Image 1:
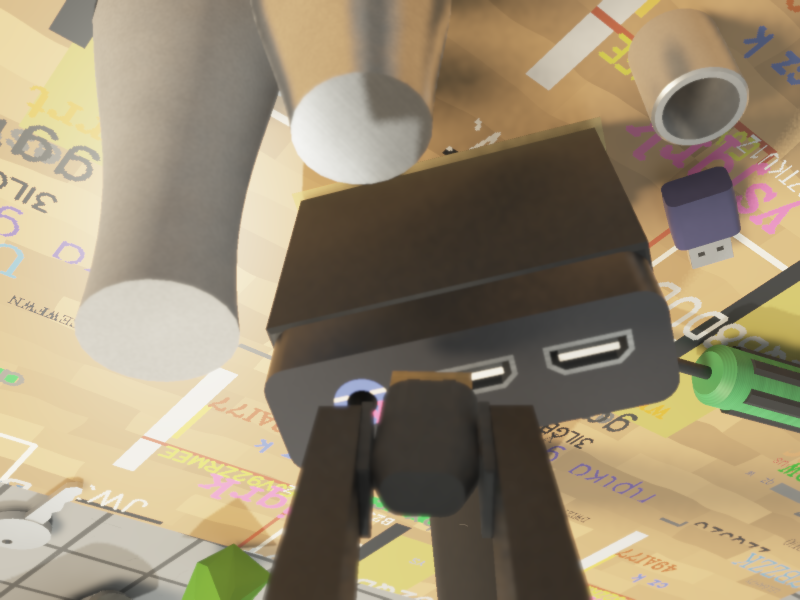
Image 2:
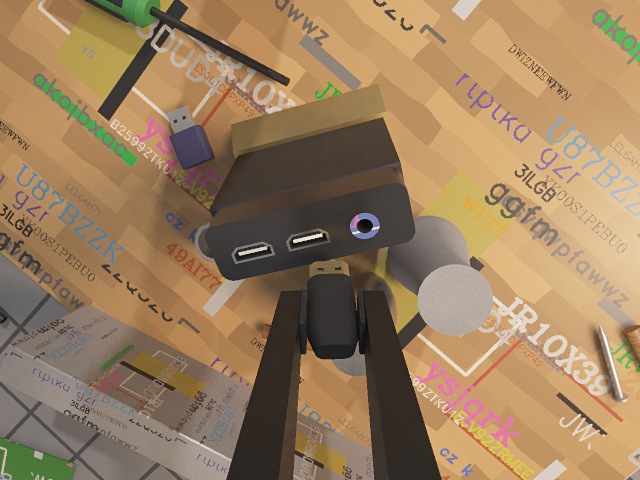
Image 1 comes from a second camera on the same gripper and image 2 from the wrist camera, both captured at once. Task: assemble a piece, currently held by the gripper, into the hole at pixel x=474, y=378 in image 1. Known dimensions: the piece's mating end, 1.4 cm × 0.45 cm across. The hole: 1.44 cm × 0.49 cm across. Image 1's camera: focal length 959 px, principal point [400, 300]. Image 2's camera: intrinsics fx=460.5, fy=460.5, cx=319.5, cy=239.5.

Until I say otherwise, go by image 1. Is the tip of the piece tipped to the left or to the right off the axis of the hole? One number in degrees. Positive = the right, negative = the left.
2

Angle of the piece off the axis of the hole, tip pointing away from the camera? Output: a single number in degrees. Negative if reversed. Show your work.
If it were straight, the piece would be seen about 34° from end-on
It's seen about 24° from end-on
Its back end leans 34 - 24 = 10° nearer to the camera, so its tip points further from the camera
=> 10

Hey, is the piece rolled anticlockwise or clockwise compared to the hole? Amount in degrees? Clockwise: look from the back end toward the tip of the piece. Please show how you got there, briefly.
Across its tip, its midline runs from [392, 382] to [471, 383]
Matched to the hole, that would run from [394, 390] to [470, 374]
So it's rolled about 14° clockwise
=> 14° clockwise

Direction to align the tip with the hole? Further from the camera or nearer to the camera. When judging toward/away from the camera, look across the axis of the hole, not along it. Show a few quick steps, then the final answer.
Image 1: tip at [432, 382], hole at [474, 378]
Image 2: tip at [328, 265], hole at [307, 239]
Let g be the gap along the axis, d the offset away from image 1's camera, and s the offset to the right in image 1
s ≈ -7.6 mm
In image 1 it looks 0.1 mm out along the axis: 0.56 g + 0.83 d + 0.03 s = 0.1
In image 2 it looks 8.8 mm out along the axis: 0.49 g - 0.86 d + 0.14 s = 8.8
Solving: g = 9.5 mm, d = -6.0 mm
=> further
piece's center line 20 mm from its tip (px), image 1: [427, 434]
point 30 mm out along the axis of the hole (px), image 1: [483, 482]
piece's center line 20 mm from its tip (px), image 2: [331, 306]
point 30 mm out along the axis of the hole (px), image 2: [303, 285]
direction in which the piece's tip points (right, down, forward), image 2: [-0.03, -0.63, 0.77]
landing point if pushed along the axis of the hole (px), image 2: [328, 252]
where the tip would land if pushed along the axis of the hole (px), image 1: [431, 353]

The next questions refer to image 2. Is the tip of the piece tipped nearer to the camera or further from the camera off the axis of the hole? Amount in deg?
10° nearer

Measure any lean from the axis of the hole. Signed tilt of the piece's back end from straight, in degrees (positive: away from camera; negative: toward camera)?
+10°

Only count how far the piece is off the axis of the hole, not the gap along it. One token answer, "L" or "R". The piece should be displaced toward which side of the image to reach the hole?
L

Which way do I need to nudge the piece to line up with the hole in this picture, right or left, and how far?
Left, 8.3 mm
